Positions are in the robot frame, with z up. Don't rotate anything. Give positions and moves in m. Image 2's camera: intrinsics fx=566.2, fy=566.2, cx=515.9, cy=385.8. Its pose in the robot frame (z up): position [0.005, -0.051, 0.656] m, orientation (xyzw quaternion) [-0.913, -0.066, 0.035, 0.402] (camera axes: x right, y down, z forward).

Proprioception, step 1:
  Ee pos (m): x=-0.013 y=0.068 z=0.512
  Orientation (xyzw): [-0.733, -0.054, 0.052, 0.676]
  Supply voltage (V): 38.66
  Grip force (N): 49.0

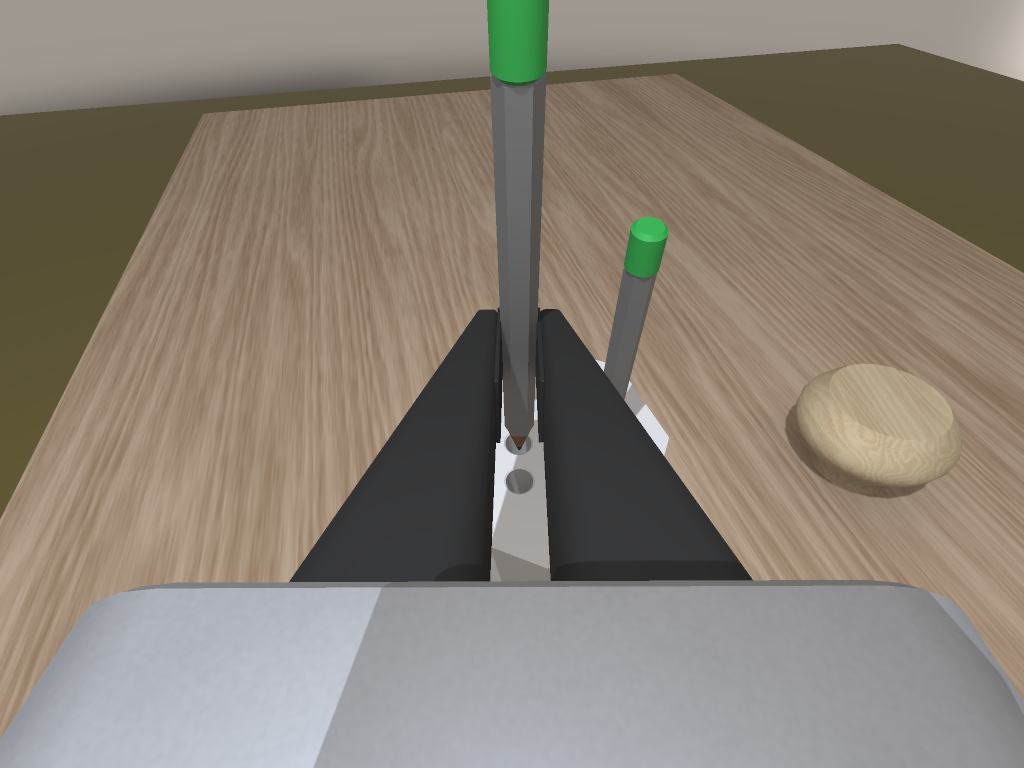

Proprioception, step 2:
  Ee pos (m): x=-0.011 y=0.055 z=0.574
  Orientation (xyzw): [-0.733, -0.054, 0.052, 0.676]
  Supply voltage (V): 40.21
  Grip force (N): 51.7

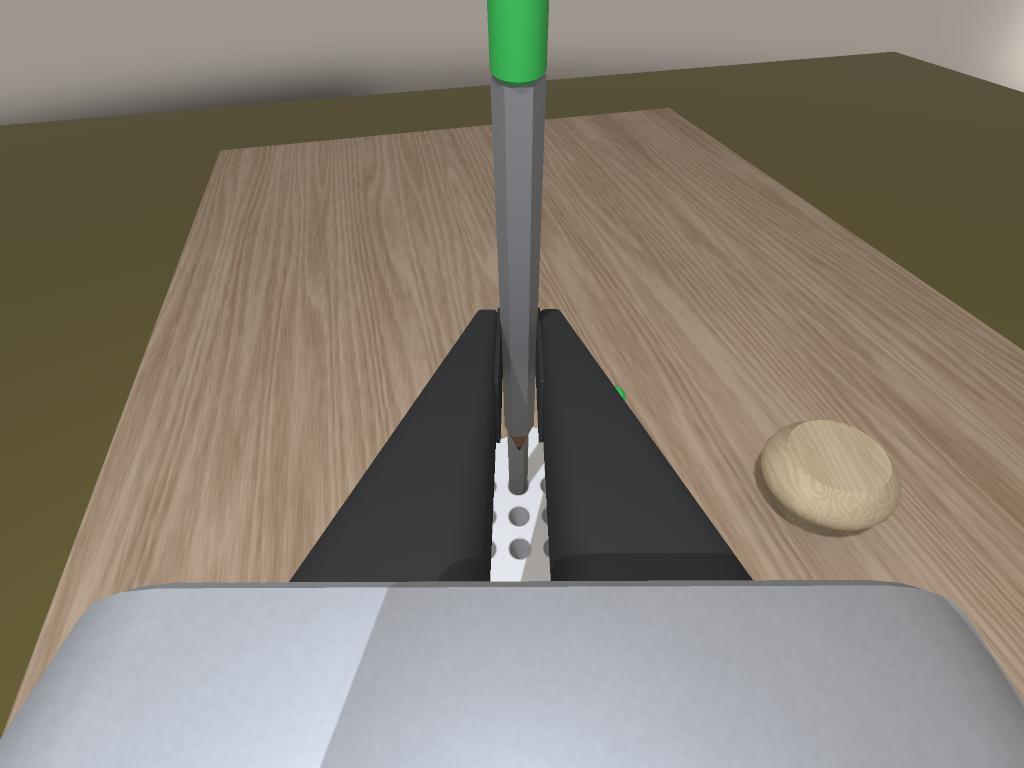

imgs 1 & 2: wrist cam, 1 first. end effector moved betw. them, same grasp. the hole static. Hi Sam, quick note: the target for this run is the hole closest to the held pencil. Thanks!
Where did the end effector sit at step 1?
x=-0.013 y=0.068 z=0.512

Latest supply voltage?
40.21 V

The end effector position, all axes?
x=-0.011 y=0.055 z=0.574

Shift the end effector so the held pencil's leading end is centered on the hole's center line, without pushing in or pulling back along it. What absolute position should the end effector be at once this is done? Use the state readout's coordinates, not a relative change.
x=-0.011 y=0.055 z=0.574

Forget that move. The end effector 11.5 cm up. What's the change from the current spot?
x=0.000 y=0.000 z=0.115
